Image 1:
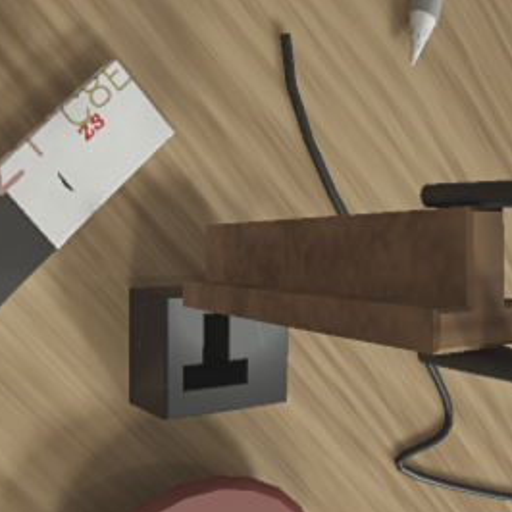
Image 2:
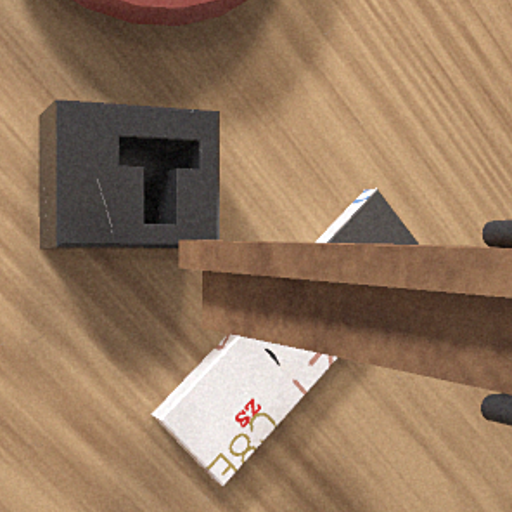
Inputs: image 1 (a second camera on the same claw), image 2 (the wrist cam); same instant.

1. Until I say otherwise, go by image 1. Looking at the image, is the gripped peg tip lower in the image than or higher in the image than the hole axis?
Higher
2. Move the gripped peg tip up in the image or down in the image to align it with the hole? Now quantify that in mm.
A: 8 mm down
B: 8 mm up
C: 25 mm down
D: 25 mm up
C
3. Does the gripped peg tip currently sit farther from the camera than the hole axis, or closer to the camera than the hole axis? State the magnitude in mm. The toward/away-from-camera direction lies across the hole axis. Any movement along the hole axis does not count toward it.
Closer, 15 mm
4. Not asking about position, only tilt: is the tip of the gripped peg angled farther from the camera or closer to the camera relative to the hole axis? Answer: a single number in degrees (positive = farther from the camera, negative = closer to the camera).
8
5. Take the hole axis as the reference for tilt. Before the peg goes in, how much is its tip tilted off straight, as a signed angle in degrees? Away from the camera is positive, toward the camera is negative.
+8°
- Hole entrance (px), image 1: (216, 350)
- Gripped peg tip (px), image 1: (218, 264)
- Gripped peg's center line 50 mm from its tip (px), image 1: (307, 269)
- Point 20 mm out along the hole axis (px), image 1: (252, 360)
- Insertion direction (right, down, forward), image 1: [-0.45, -0.02, 0.89]
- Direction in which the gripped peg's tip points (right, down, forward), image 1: [-0.32, 0.01, 0.95]
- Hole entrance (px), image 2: (161, 181)
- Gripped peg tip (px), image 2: (214, 284)
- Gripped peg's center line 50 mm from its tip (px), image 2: (338, 298)
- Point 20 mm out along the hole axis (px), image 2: (186, 173)
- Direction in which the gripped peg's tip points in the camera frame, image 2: [-0.49, -0.05, 0.87]
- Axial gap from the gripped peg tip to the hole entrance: 16 mm
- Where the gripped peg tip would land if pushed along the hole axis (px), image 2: (192, 282)
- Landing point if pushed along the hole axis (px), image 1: (190, 262)
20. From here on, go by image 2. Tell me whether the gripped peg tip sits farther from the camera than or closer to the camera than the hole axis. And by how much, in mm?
Farther, 6 mm
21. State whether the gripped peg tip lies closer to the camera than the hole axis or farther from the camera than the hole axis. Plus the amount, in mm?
Farther, 6 mm
